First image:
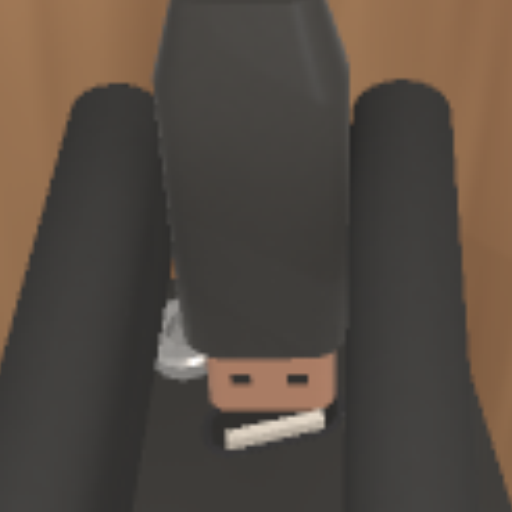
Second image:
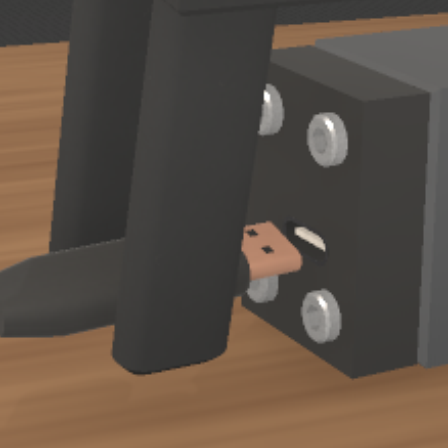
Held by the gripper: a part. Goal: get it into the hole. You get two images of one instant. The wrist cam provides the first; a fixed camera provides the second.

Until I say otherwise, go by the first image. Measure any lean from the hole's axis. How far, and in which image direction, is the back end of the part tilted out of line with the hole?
1.6° to the right

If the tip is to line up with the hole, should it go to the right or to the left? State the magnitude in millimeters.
0 mm

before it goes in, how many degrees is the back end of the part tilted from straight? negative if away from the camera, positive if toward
-2.9°

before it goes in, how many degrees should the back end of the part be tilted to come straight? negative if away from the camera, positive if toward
+2.9°

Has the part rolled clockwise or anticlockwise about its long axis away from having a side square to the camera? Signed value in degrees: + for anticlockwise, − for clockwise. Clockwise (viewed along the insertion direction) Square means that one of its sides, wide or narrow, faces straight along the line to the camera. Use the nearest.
-7.5

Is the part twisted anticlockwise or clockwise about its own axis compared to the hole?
clockwise

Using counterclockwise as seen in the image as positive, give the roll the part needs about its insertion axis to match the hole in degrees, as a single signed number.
12.5
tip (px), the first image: (272, 394)
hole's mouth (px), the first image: (274, 418)
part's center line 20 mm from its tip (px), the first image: (258, 179)
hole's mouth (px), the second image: (304, 240)
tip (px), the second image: (285, 245)
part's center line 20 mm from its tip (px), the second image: (120, 280)
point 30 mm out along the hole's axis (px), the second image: (57, 283)
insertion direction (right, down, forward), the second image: [0.85, -0.10, 0.52]
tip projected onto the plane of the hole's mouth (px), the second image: (304, 242)
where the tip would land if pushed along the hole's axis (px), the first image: (274, 416)
